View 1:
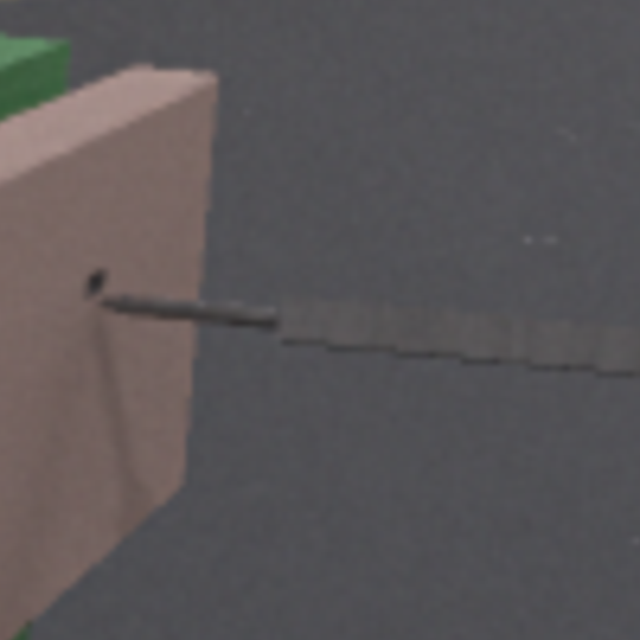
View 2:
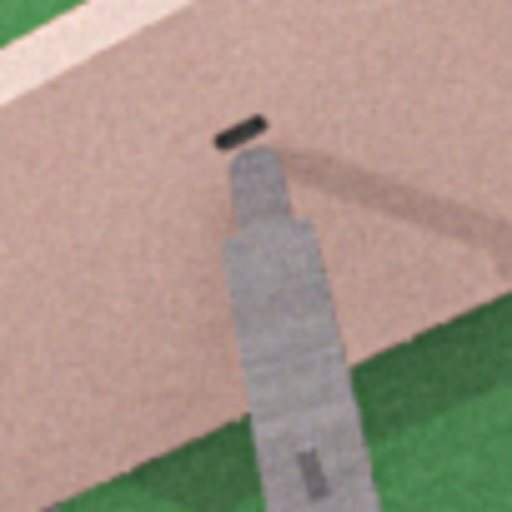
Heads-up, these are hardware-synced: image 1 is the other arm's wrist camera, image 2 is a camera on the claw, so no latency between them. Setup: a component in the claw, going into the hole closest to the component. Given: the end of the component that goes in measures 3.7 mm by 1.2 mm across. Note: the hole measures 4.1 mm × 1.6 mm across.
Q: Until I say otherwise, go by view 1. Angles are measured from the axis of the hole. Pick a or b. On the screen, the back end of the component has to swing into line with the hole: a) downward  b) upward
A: a
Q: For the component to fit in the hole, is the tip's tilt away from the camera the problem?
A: No
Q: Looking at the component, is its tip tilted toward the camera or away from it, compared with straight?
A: toward
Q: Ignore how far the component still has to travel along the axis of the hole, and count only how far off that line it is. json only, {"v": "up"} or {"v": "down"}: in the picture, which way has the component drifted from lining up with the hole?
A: {"v": "down"}
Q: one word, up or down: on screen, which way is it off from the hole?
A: down
